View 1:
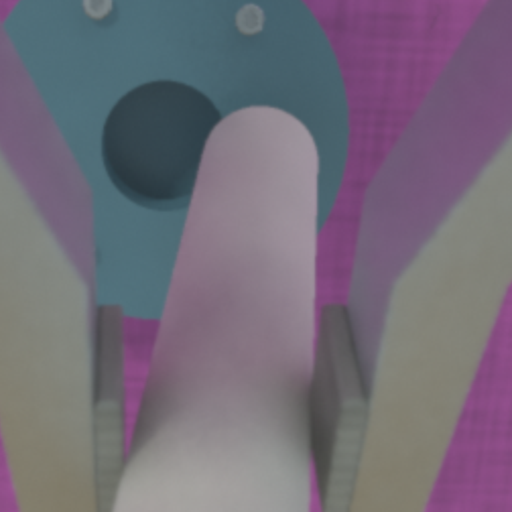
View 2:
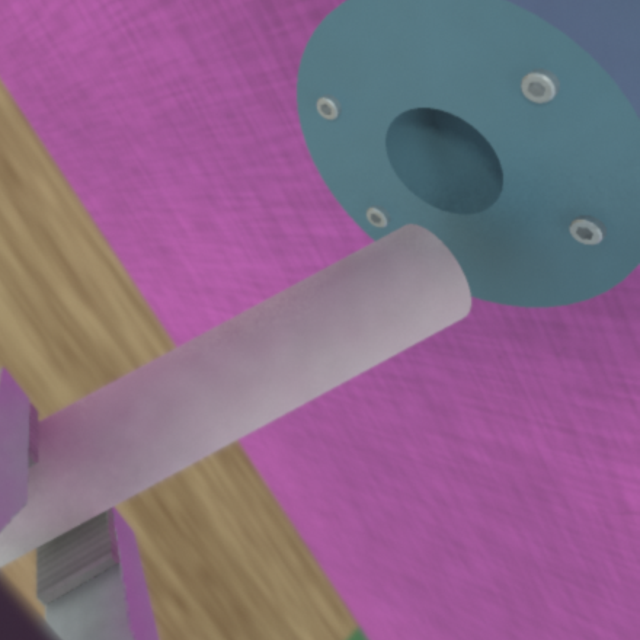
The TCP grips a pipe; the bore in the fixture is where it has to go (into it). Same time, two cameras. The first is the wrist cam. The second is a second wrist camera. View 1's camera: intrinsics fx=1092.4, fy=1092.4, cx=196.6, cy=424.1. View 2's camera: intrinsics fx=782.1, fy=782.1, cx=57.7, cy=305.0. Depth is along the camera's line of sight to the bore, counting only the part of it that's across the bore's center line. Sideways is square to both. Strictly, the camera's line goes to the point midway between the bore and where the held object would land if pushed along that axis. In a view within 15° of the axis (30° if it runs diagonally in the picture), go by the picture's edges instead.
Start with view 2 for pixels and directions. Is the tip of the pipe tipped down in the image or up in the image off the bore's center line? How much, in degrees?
down, 15°
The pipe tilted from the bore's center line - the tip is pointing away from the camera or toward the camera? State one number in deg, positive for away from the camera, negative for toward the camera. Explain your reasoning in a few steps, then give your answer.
If it were straight, the pipe would be seen about 56° from end-on
It's seen about 65° from end-on
Its rear end leans 65 - 56 = 9° away from the camera, so its tip points toward the camera
Answer: -9
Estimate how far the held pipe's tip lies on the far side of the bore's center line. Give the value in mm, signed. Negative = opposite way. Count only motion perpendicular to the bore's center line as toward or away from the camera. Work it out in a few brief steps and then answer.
Tip at (432, 271), bore at (441, 162)
Gap along the axis ≈ 10.1 mm
Pushed straight in, it lands at (470, 234)
Its miss has a component of 36.2 px away from the camera
Scale that way ≈ 4.14 px/mm
Offset = 36.2 / 4.14 = 8.7 mm
Answer: 8.7
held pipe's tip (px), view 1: (259, 162)
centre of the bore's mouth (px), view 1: (165, 147)
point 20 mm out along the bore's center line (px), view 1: (166, 161)
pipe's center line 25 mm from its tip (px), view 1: (250, 233)
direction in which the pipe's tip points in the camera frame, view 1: [0.10, -0.58, 0.81]
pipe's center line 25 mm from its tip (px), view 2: (300, 342)
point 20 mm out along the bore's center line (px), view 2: (360, 237)
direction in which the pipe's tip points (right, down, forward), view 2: [0.88, -0.47, 0.02]
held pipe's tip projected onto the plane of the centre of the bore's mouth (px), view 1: (254, 155)
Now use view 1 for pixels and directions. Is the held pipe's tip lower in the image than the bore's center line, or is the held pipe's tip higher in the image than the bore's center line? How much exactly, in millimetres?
lower, 1.4 mm
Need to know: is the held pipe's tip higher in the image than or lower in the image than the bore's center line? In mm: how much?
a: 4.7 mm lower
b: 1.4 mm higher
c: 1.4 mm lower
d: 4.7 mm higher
c
